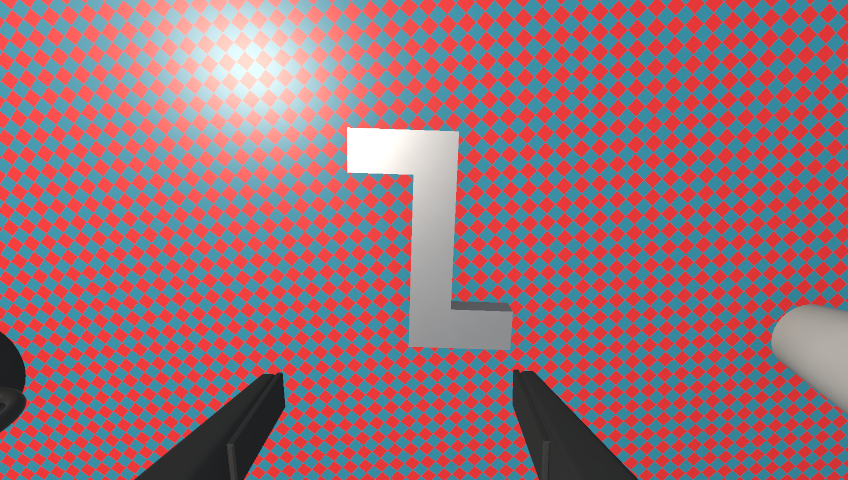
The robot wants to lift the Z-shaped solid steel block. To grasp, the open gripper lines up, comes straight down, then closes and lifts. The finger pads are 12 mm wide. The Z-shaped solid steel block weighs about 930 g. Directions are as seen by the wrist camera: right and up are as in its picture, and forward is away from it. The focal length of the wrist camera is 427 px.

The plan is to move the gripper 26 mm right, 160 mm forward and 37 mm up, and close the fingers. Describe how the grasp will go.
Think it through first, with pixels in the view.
Open fingertips: (395, 257) and (501, 255)
Their height above the table: 6 mm
Way in: clear.
The fingers overlap it by 13 mm from their tips.
Width at the pads: 28 mm
Once gripped, the pads press on it head-on.
Weight: about 930 g
Center of mass: (432, 241), 12 mm horizontally from the middle of where it's gripped
The pads can hold that.
Answer: It's held firmly, and lifts cleanly.

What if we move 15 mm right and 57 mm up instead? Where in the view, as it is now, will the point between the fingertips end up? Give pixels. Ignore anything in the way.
(445, 211)

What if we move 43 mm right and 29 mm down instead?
(529, 478)
